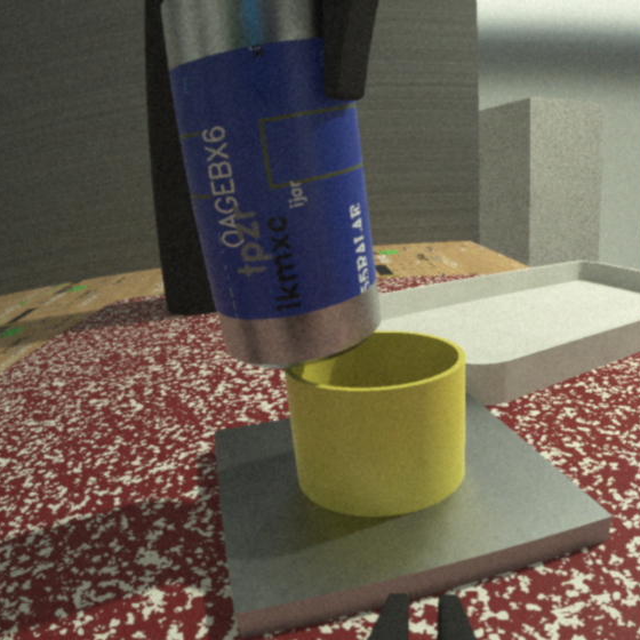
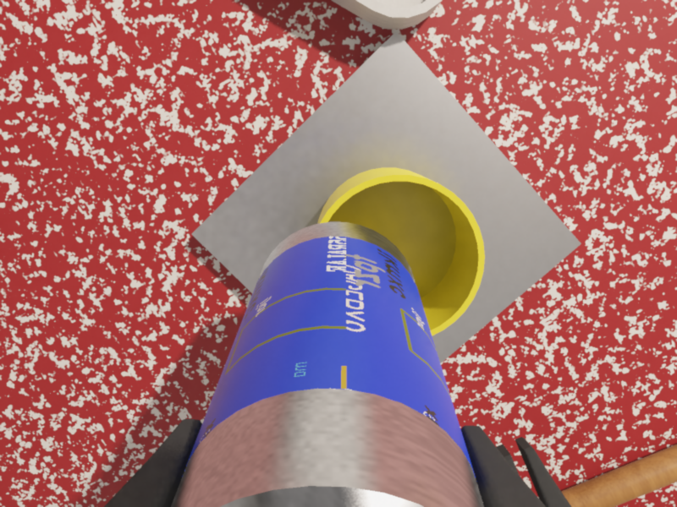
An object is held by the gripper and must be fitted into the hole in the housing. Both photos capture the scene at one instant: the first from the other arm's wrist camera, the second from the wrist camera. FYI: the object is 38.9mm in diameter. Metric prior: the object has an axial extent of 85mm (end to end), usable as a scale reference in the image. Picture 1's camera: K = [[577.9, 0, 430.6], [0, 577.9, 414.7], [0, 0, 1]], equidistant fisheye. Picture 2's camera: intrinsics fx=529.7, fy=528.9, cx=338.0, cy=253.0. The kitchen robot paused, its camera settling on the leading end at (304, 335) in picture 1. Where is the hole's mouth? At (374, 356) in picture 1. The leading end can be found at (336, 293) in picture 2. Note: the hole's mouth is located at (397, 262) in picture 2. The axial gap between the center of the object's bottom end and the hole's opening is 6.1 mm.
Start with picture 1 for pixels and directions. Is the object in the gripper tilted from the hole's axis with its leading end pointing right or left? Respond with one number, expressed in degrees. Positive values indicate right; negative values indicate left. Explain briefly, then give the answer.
Leading end at (304, 335)
50 mm back along its center line: (269, 131)
If it were straight, that would be at (290, 129)
The difference has a component of 19.1 px left
At about 4.44 px/mm, that's 19.1 / 4.44 = 4.3 mm
Its tail end leans asin(4.3 / 50) = 5° that way, so its leading end points right
Final answer: 5
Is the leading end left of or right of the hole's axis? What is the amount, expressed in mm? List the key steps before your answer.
Leading end at (304, 335), hole at (374, 356)
Gap along the axis ≈ 6.1 mm
Pushed straight in, it lands at (306, 358)
Its miss has a component of 67.9 px left
Scale that way ≈ 4.03 px/mm
Offset = 67.9 / 4.03 = 16.8 mm
Final answer: Left, 16.8 mm
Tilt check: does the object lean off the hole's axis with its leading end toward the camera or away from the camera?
Away
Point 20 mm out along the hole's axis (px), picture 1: (370, 276)
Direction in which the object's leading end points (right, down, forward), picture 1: [0.08, 0.84, 0.53]
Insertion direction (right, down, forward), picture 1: [0.02, 0.91, 0.42]
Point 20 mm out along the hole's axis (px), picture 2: (407, 282)
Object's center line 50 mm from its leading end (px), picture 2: (332, 425)
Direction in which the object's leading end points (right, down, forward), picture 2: [0.01, -0.35, 0.94]
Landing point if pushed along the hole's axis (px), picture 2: (336, 287)
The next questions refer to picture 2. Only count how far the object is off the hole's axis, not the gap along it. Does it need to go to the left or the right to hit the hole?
right
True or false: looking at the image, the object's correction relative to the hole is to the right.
True
